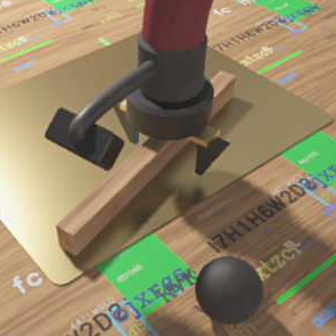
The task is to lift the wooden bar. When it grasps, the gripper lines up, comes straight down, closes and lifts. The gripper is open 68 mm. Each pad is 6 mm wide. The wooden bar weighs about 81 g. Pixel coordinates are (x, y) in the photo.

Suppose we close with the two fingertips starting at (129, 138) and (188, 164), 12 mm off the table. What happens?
It's held firmly, and lifts cleanly.
